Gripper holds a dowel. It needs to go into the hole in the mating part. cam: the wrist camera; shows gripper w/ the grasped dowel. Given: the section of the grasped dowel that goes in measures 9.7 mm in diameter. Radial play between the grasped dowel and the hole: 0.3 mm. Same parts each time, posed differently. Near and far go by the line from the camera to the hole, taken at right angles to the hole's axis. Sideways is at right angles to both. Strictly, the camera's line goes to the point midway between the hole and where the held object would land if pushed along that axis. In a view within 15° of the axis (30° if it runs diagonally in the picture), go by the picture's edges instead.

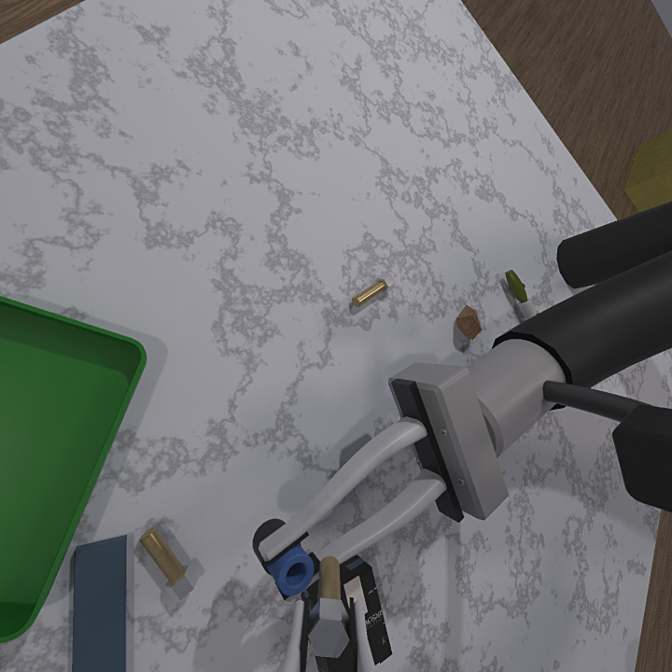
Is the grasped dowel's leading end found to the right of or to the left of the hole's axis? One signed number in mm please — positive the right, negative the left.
+13.8

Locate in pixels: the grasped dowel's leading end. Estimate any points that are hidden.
[329, 565]

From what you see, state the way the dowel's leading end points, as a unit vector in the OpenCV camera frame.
[-0.01, 0.02, 1.00]

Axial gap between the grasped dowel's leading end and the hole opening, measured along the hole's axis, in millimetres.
2.3 mm

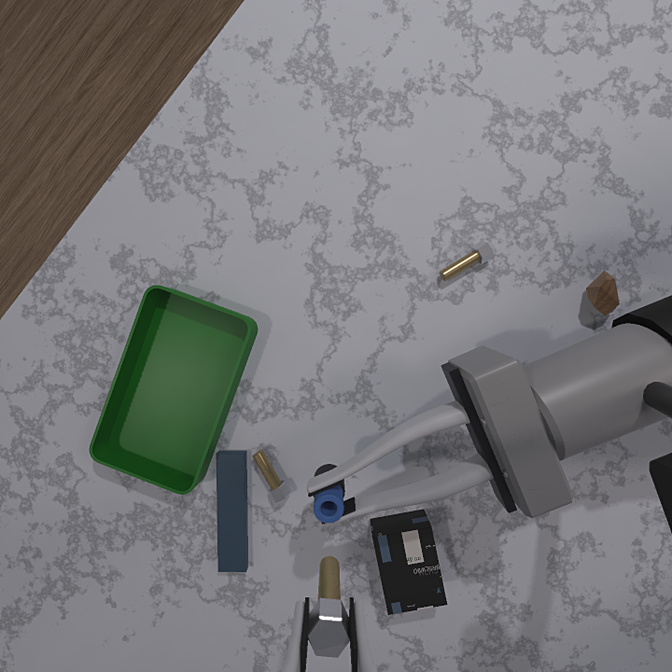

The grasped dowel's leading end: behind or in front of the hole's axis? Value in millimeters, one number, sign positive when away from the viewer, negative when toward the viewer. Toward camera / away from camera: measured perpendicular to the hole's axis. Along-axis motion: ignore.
+1.6

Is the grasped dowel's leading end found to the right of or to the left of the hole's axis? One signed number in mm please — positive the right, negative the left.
+0.7

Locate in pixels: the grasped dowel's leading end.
[329, 565]

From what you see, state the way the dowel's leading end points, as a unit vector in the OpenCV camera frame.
[-0.01, 0.02, 1.00]

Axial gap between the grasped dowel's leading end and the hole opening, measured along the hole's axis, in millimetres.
41.9 mm

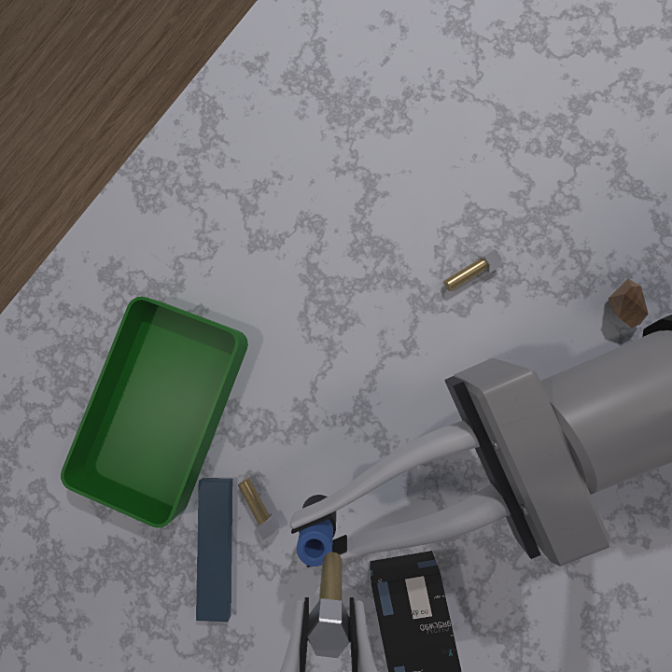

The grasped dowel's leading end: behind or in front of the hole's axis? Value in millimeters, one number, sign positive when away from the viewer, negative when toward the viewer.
-1.2

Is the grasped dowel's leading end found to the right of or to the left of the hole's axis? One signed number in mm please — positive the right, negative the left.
+9.6

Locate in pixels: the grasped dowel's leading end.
[332, 561]

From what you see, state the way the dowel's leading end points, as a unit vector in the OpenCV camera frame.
[0.03, -0.04, 1.00]

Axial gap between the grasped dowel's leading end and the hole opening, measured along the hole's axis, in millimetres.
8.9 mm

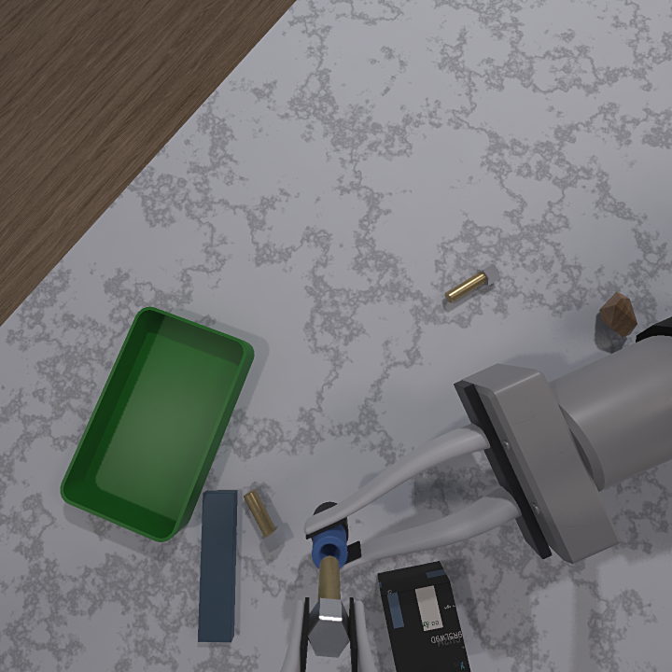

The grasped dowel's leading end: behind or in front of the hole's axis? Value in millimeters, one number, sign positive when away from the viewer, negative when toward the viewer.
0.0

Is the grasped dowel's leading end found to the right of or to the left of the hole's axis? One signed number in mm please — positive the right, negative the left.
0.0

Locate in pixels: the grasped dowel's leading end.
[329, 565]

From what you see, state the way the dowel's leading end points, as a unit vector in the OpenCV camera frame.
[-0.01, 0.02, 1.00]

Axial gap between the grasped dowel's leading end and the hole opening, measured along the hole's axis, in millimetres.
8.6 mm

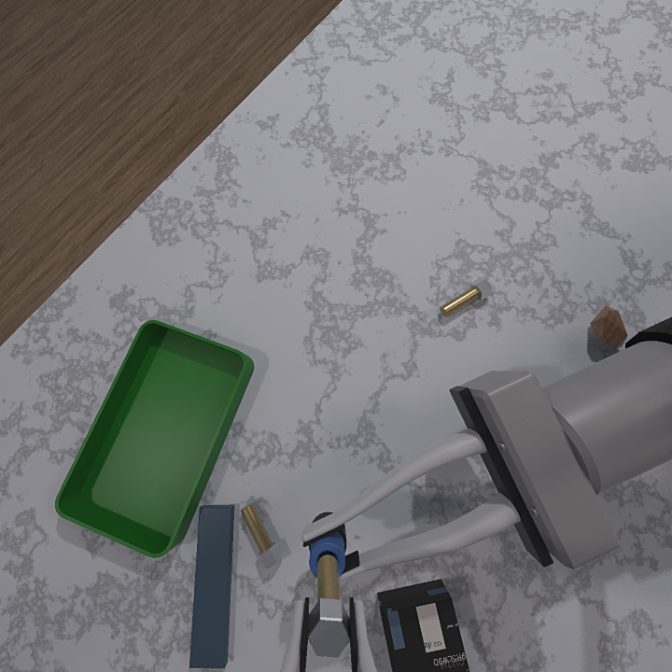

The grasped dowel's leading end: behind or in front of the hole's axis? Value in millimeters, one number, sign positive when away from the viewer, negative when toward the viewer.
-2.2

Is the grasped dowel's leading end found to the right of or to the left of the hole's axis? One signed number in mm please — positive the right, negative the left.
+0.2

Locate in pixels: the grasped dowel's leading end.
[327, 564]

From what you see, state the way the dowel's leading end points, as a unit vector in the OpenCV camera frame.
[-0.03, 0.01, 1.00]

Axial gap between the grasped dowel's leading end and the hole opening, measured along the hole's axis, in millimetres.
6.0 mm

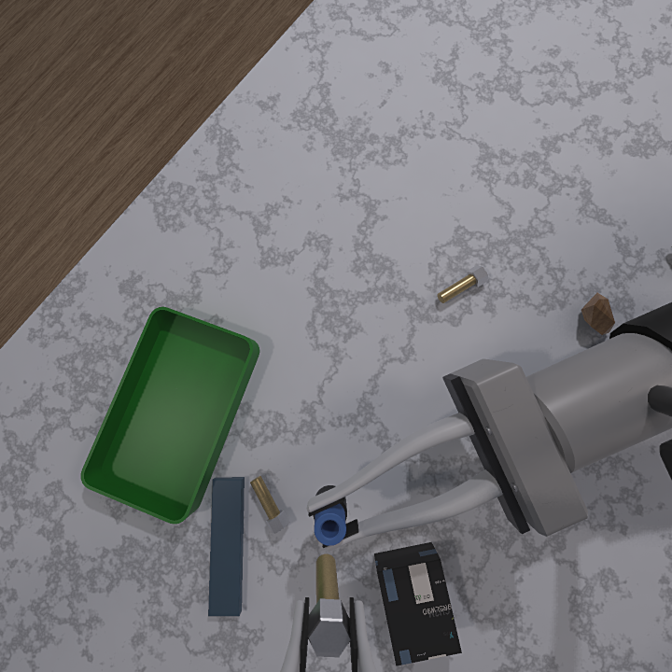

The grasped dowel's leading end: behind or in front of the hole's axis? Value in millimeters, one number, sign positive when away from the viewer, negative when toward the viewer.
+0.7

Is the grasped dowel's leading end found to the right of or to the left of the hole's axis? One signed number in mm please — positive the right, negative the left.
-2.0

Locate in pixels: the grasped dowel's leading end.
[325, 563]

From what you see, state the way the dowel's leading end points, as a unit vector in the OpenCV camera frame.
[-0.06, -0.01, 1.00]

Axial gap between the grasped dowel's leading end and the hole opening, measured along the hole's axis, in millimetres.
29.1 mm

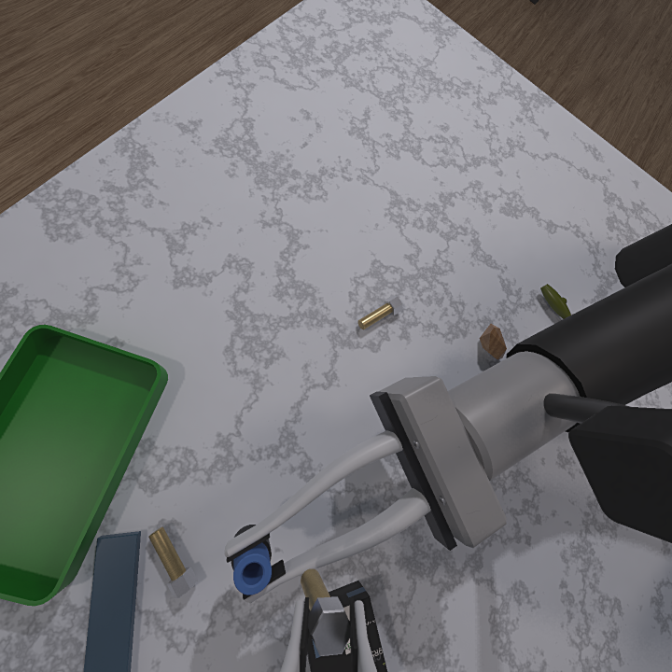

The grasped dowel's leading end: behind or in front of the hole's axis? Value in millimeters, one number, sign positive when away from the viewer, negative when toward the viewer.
+7.3

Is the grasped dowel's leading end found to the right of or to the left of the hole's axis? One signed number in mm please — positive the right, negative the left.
+25.7

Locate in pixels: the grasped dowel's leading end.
[310, 579]

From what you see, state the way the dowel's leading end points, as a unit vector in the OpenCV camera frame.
[-0.26, 0.19, 0.95]

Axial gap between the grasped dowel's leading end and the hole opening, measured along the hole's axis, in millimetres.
10.6 mm

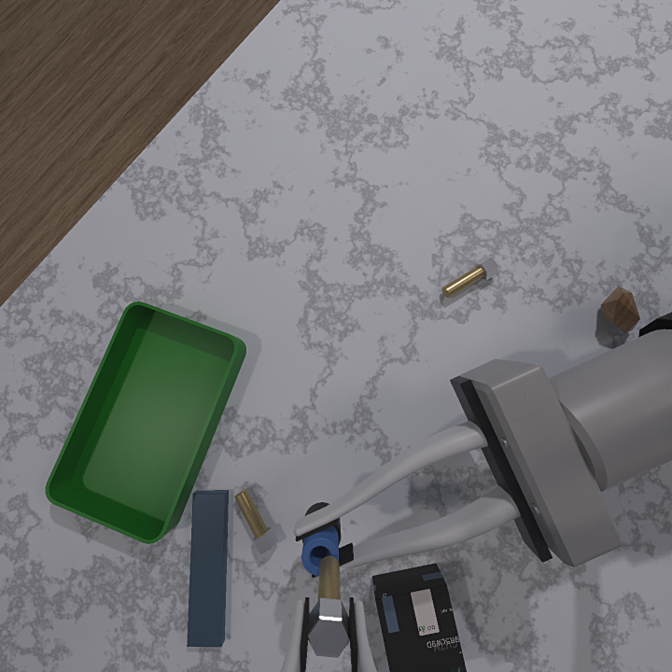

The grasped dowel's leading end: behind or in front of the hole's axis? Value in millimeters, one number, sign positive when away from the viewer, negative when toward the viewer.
+2.9

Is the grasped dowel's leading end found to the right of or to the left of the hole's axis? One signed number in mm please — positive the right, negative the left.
+4.7

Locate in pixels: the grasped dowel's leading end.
[329, 565]

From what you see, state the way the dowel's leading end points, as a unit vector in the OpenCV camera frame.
[-0.01, 0.02, 1.00]

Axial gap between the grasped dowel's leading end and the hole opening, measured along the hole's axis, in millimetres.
1.2 mm
